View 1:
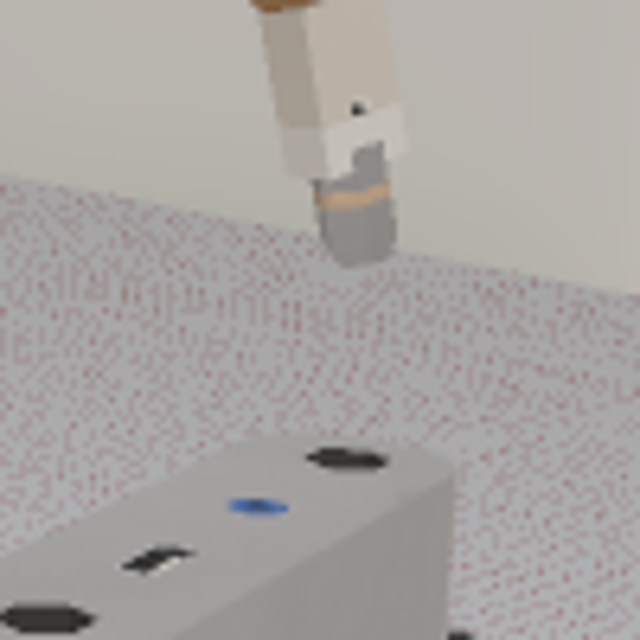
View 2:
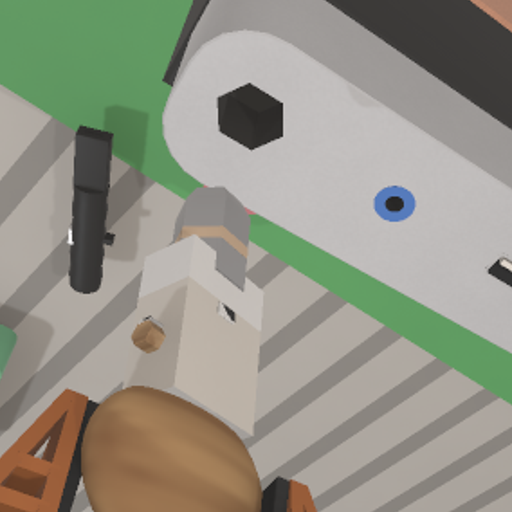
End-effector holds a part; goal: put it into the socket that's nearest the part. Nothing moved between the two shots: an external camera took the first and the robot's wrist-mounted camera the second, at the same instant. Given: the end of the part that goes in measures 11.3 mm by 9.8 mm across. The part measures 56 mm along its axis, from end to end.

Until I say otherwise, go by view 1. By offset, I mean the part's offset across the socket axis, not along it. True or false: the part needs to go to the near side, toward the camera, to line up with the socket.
True
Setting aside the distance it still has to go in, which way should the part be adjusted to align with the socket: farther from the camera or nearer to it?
Nearer
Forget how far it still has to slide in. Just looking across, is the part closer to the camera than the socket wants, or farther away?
farther away
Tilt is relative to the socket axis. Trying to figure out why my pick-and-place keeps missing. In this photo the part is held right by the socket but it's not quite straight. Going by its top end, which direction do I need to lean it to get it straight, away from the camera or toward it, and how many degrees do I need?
Away from the camera, 4°
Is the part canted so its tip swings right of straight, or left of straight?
Right
